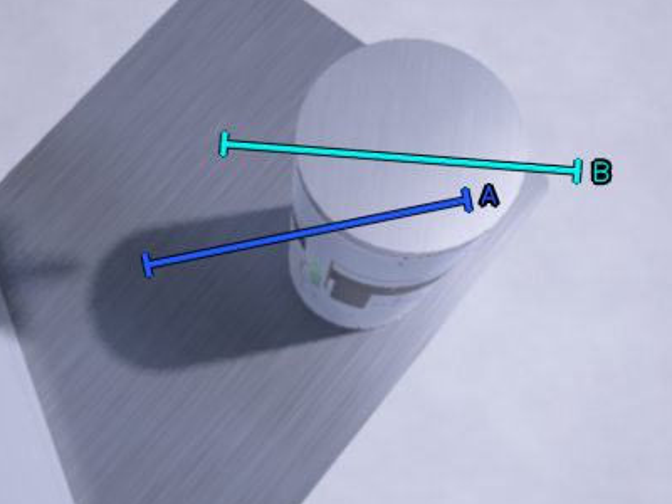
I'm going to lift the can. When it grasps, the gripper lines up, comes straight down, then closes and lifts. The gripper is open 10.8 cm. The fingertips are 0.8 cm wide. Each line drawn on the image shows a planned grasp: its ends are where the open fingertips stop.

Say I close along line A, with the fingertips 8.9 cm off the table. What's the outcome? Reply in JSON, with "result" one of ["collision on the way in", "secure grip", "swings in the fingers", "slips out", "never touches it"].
{"result": "collision on the way in"}
